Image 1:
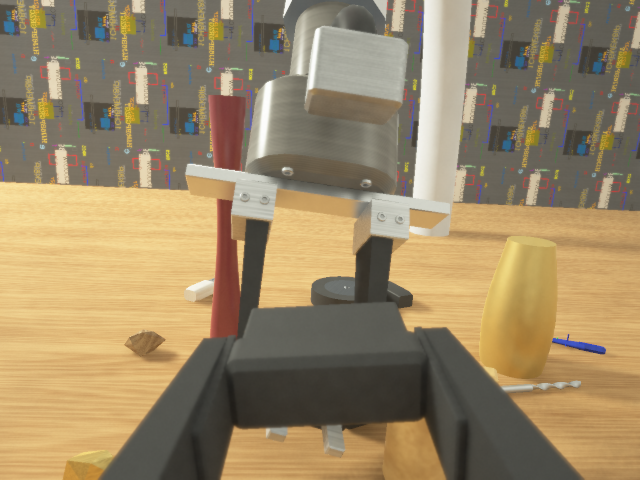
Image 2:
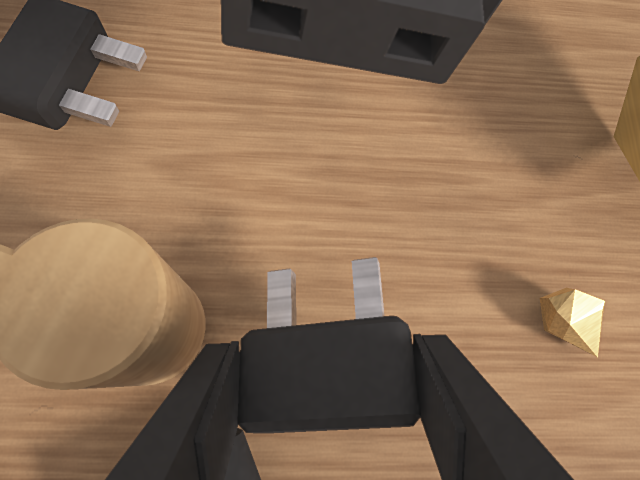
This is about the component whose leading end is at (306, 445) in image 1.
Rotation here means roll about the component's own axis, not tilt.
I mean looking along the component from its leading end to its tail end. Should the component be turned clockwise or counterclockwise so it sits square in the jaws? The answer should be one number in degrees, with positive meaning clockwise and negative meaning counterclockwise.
-14
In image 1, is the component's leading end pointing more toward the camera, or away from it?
Toward
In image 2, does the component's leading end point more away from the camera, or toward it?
Away
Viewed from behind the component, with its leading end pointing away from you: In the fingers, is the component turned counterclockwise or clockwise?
Counterclockwise
